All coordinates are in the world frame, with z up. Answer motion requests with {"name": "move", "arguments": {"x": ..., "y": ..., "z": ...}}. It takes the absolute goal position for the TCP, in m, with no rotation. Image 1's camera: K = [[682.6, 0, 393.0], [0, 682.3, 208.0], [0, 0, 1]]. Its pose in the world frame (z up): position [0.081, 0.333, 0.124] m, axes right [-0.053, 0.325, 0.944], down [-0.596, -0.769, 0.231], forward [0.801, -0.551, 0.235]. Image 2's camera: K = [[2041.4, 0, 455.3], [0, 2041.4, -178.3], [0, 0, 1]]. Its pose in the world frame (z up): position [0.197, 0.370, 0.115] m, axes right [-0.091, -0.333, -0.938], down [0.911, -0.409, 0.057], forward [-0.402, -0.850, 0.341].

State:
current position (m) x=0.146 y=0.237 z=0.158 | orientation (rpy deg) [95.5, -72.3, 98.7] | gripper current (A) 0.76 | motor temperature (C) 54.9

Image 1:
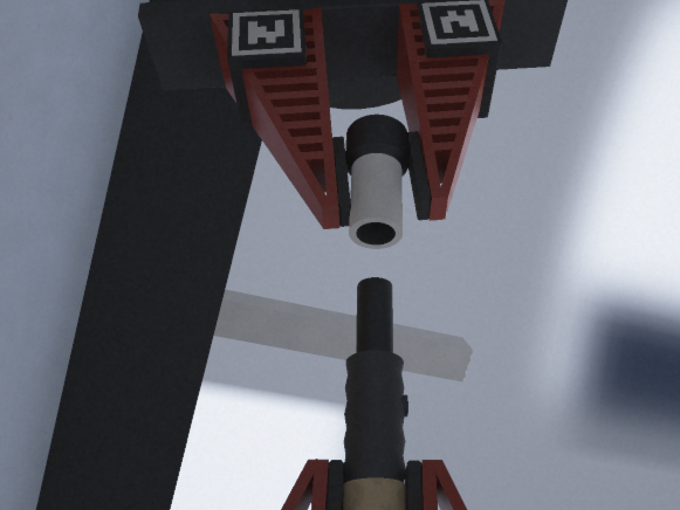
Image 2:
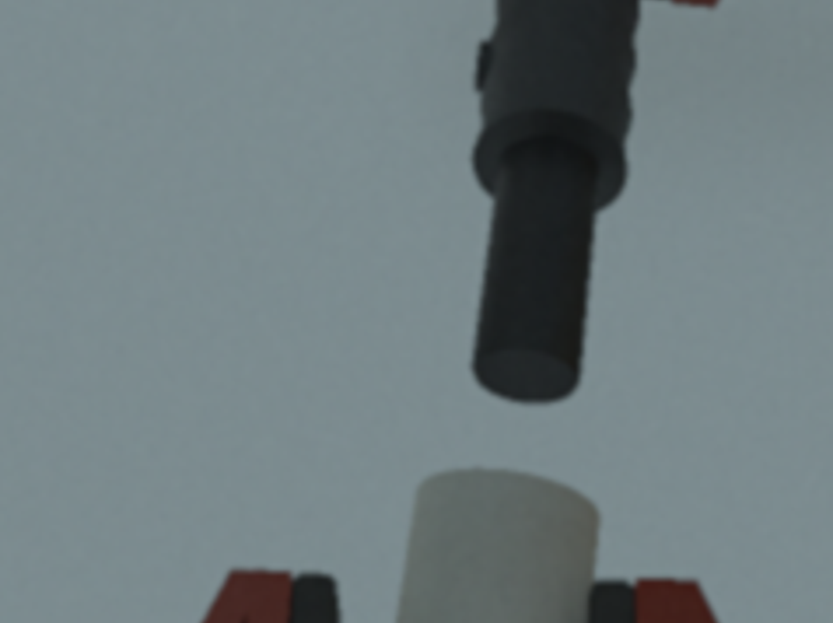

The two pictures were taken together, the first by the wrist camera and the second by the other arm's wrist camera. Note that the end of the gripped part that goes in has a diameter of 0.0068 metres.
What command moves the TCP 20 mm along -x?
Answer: {"name": "move", "arguments": {"x": 0.126, "y": 0.237, "z": 0.158}}

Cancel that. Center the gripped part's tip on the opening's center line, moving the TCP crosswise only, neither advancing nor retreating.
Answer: {"name": "move", "arguments": {"x": 0.145, "y": 0.240, "z": 0.157}}

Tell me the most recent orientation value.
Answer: [95.5, -72.3, 98.7]
